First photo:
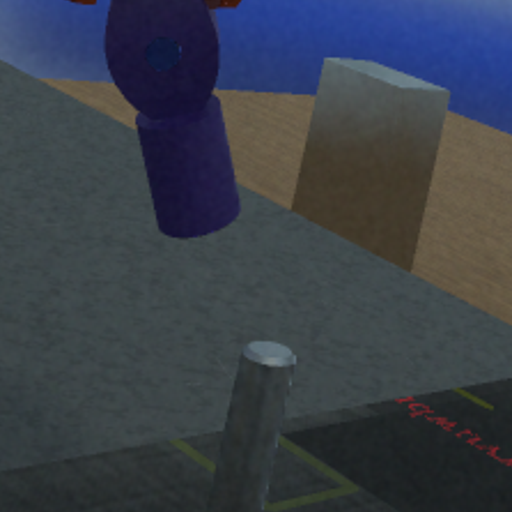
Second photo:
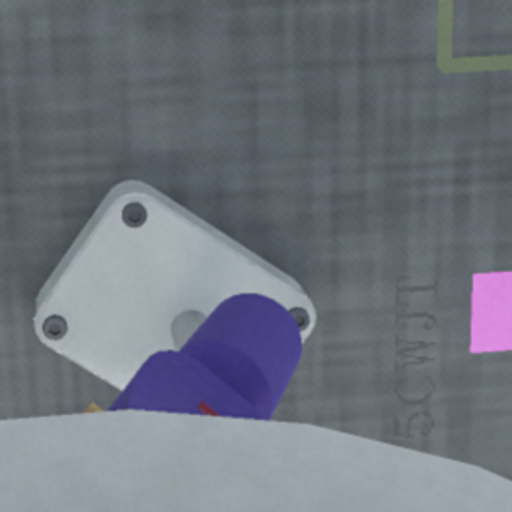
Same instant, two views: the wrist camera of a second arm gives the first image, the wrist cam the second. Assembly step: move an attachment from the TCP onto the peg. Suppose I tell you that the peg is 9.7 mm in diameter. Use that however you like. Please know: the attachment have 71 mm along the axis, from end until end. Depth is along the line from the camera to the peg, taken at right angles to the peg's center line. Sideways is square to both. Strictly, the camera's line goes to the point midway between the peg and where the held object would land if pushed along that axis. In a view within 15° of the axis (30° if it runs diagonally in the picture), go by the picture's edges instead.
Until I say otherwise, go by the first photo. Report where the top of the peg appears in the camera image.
[270, 349]
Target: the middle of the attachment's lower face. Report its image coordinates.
[200, 217]
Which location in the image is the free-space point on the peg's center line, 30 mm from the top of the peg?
[307, 180]
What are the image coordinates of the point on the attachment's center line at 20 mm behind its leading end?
[180, 120]
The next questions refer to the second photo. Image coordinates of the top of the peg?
[230, 452]
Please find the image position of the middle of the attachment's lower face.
[253, 339]
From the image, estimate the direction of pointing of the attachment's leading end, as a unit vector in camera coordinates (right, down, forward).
[0.36, -0.13, 0.92]
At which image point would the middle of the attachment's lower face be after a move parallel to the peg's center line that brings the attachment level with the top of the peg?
[237, 304]
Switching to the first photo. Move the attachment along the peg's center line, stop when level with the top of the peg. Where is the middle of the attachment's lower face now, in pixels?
[183, 291]
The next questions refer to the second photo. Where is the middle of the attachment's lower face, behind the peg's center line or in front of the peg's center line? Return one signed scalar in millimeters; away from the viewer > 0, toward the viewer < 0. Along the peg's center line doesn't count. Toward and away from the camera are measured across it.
-26.5
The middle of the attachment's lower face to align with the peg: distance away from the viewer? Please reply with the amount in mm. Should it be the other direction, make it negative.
26.5
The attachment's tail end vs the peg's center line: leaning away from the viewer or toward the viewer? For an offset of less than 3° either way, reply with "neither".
toward
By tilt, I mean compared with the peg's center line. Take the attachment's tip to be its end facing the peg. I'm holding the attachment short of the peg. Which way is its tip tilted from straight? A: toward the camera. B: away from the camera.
B
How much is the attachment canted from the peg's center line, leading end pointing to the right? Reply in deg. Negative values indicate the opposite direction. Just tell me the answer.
22
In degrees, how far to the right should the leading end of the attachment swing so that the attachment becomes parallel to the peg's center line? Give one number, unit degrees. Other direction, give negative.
-22
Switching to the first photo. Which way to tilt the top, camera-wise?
Away from the camera.
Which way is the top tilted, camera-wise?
Toward the camera.
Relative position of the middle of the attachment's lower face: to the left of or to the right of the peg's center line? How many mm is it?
17.4 mm left
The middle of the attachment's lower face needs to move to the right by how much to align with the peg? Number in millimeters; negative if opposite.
17.4
